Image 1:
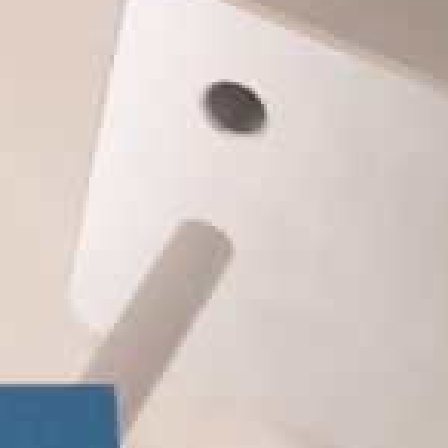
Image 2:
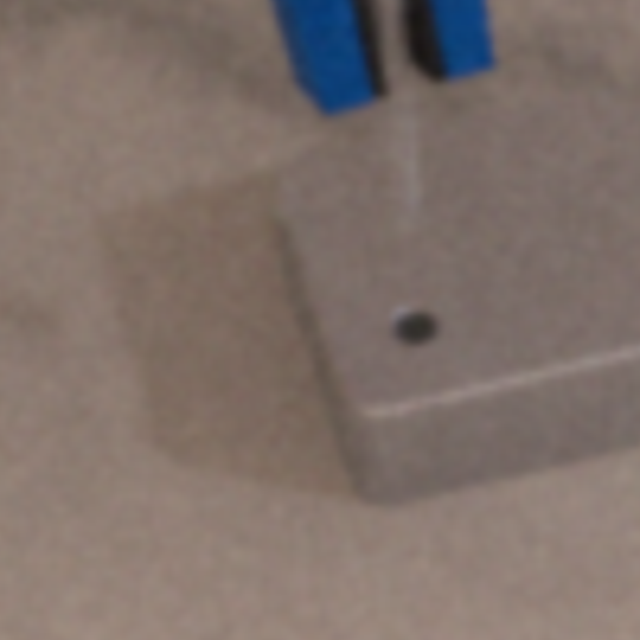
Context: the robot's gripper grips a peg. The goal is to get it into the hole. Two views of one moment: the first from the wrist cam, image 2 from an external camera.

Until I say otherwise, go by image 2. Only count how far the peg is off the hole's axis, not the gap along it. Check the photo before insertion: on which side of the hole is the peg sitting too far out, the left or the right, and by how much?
The left, 1 mm
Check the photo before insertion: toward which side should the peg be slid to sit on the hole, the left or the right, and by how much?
The right, 1 mm
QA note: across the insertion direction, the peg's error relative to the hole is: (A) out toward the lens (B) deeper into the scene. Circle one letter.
B
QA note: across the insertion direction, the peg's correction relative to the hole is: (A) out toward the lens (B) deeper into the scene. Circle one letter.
A
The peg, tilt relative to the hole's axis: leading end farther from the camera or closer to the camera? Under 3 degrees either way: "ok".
ok
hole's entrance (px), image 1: (234, 111)
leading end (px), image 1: (204, 244)
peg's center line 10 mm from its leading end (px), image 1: (158, 318)
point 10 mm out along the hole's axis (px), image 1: (192, 172)
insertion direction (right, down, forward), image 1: [0.48, -0.64, 0.59]
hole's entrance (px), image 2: (416, 324)
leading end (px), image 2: (398, 215)
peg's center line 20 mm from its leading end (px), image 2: (391, 114)
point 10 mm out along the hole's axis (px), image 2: (412, 277)
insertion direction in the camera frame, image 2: [-0.03, 0.68, 0.74]
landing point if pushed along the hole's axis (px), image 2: (405, 301)
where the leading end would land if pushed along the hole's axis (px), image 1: (278, 128)
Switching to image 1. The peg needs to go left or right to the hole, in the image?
Left
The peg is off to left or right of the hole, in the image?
Right
